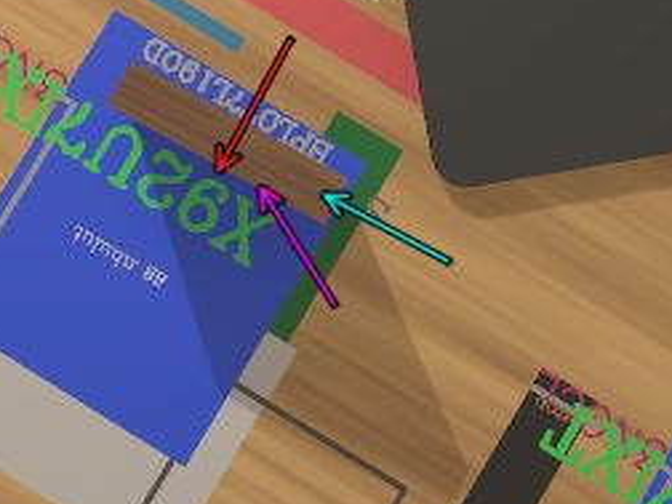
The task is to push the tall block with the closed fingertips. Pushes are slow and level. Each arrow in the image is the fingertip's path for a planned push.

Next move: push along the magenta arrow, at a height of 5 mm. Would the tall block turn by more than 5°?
Yes
